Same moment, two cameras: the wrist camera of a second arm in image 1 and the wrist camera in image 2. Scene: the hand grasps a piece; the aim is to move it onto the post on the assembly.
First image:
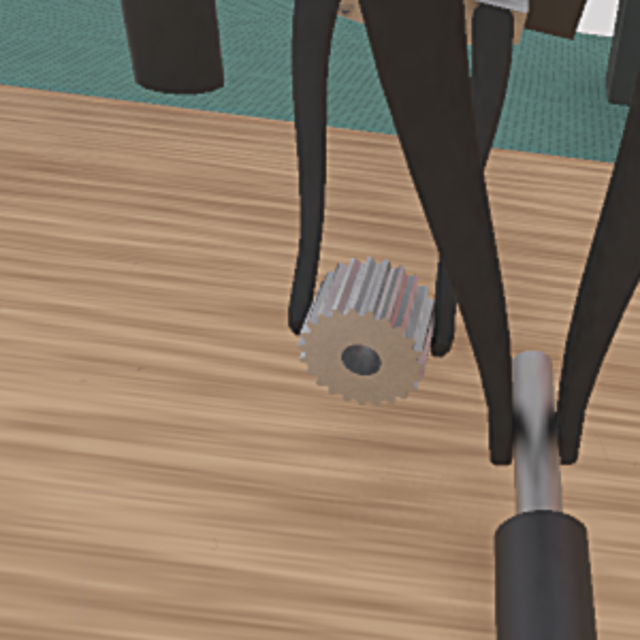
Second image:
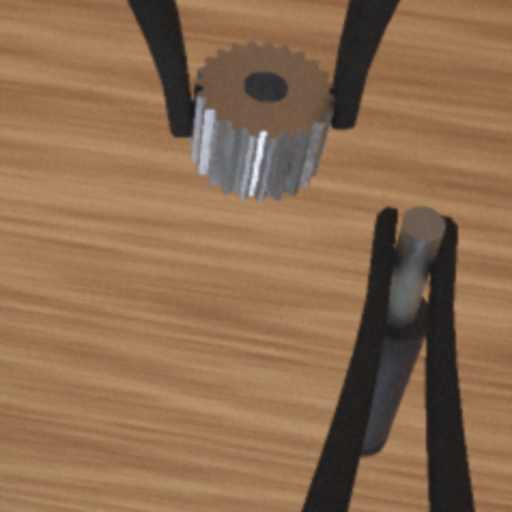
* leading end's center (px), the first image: x=361, y=360
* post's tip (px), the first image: x=531, y=365
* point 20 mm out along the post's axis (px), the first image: x=527, y=287
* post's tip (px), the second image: x=423, y=223
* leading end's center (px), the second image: x=254, y=150
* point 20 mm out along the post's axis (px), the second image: x=444, y=155
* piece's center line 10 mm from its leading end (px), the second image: x=261, y=112
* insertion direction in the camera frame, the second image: [0.05, 0.63, 0.77]
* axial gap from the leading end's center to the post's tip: 6.8 mm
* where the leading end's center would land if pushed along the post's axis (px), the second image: x=254, y=173
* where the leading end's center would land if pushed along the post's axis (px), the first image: x=358, y=388

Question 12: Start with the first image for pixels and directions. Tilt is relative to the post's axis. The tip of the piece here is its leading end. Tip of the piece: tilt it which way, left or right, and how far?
6.7° to the right

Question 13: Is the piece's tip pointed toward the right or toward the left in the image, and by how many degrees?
Toward the left, 6.7°

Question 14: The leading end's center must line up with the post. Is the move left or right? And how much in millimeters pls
31.0 mm right

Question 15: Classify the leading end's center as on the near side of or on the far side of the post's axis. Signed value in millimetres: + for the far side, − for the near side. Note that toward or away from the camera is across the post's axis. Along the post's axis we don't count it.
8.1

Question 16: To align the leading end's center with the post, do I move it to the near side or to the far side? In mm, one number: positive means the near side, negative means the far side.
8.1

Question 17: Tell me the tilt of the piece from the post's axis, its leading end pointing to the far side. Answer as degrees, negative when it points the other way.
-5.7

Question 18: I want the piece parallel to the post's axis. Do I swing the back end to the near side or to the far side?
near side

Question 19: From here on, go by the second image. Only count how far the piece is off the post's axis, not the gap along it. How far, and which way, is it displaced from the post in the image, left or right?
31.5 mm left

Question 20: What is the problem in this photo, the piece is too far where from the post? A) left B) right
A
